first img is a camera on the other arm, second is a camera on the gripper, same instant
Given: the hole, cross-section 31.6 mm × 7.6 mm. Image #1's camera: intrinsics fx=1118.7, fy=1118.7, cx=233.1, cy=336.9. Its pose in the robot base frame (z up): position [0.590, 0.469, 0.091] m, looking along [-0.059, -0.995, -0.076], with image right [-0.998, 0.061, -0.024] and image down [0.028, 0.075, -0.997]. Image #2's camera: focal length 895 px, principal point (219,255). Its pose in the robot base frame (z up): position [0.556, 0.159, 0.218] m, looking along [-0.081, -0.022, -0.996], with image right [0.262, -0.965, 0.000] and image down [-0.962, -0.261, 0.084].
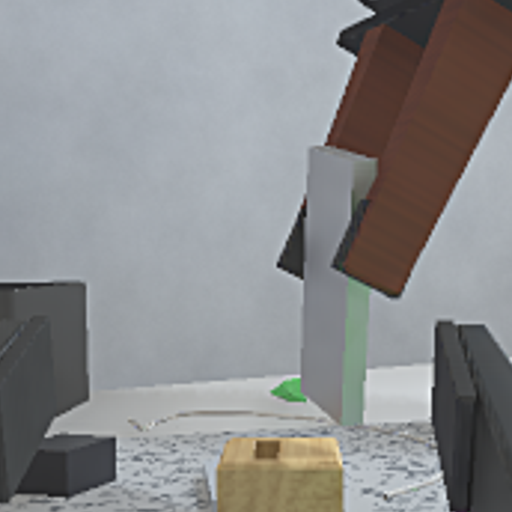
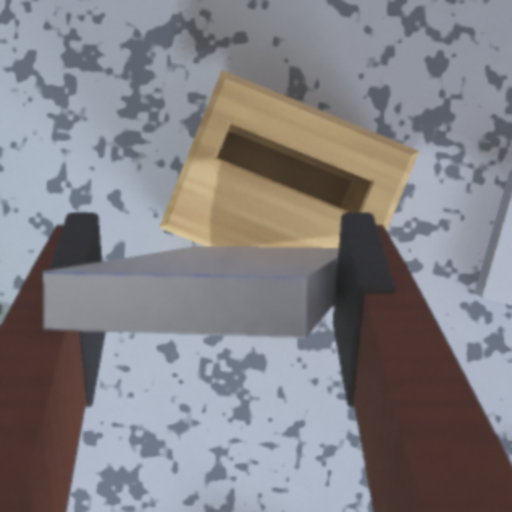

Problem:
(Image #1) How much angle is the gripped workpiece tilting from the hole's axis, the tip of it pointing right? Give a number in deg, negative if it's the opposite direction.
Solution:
-3
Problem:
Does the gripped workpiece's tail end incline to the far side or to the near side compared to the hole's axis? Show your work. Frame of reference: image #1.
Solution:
If it were straight, the gripped workpiece would be seen about 82° from end-on
It's seen about 70° from end-on
Its tail end leans 82 - 70 = 12° to the near side, so its tip points to the far side
Final answer: near side
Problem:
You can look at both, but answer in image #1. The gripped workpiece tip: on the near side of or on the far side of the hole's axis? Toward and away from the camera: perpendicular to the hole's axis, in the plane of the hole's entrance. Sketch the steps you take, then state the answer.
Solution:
Tip at (330,407), hole at (266,449)
Gap along the axis ≈ 11.9 mm
Pushed straight in, it lands at (330,447)
Its miss has a component of 1.2 px to the far side
Scale that way ≈ 0.6 px/mm
Offset = 1.2 / 0.6 = 2.0 mm
Final answer: far side
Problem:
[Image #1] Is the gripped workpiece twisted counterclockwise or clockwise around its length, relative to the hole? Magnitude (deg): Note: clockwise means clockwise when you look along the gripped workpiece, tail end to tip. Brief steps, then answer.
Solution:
Across its tip, its midline runs from (319,408) to (340,406)
Matched to the hole, that would run from (318,407) to (341,408)
So it's rolled about 22° counterclockwise
Final answer: counterclockwise, 22°
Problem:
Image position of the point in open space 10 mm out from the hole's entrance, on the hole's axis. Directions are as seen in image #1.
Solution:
(265,416)
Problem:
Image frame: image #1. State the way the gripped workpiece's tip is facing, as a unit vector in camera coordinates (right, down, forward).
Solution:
[-0.02, 0.96, 0.28]
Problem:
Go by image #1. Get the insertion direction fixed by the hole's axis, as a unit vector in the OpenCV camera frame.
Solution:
[0.02, 1.00, 0.08]
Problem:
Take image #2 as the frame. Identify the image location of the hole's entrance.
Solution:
(294,169)
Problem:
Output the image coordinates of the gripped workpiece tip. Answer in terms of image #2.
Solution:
(272,264)
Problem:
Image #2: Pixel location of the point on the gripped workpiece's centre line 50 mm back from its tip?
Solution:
(216,286)
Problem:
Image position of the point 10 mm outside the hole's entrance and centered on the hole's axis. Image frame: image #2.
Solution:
(298,168)
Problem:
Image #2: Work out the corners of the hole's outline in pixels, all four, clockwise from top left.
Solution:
(230,123), (372,181), (358,215), (216,157)
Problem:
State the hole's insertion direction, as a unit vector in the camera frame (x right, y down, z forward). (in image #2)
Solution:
[0.00, -0.08, 1.00]
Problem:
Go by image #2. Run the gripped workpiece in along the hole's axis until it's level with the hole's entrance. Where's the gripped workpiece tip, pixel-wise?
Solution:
(268,258)
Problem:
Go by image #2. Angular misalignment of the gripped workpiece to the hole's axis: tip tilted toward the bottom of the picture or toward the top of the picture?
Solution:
down
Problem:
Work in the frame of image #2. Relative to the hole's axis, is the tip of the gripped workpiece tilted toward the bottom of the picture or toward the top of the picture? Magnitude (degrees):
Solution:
down, 2°
